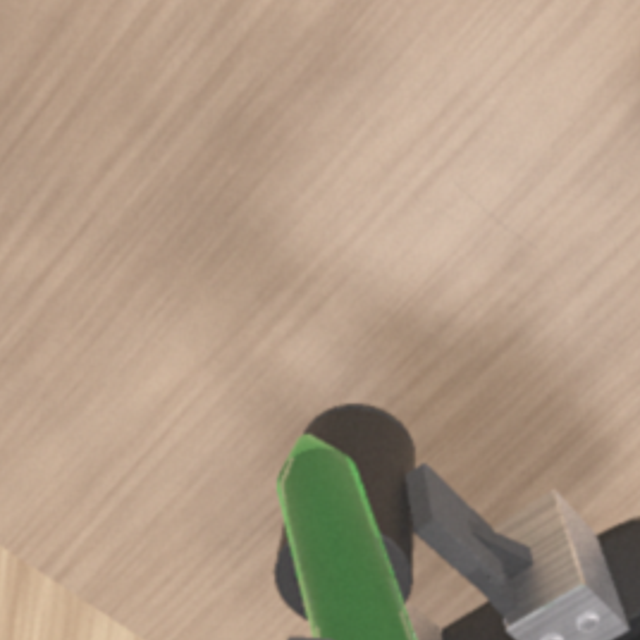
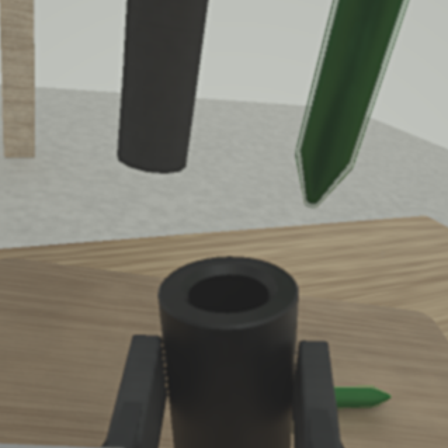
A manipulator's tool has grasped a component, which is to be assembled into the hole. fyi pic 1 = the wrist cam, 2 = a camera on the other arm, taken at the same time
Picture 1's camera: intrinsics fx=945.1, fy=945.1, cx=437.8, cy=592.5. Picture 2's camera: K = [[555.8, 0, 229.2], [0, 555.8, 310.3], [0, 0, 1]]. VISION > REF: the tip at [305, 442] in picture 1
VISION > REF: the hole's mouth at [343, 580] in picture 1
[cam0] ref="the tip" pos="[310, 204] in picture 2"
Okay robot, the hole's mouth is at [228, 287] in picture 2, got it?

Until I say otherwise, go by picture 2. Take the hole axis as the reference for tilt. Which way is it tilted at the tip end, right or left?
left
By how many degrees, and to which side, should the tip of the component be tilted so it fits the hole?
10° to the right
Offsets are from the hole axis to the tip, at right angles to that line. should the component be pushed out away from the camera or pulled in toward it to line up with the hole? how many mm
pulled in toward the camera, 25.3 mm
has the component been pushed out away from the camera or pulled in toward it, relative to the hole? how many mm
pushed out away from the camera, 25.3 mm
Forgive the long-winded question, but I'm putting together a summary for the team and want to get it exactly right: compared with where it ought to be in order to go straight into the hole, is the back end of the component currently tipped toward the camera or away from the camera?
Toward
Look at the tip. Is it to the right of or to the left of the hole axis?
Right
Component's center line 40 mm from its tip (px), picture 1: [362, 634]
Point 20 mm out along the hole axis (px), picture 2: [225, 166]
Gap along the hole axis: 4.2 mm
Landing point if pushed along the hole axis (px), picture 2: [309, 224]
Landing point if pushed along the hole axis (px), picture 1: [308, 428]
